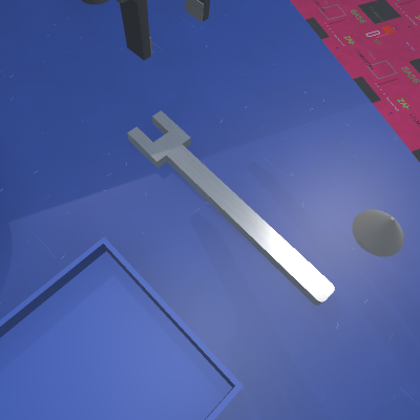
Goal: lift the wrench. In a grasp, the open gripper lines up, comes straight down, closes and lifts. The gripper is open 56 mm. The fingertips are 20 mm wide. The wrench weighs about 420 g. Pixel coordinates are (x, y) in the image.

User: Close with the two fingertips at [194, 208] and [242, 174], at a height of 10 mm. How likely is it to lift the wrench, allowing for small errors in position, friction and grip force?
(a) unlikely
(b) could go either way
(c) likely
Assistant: b
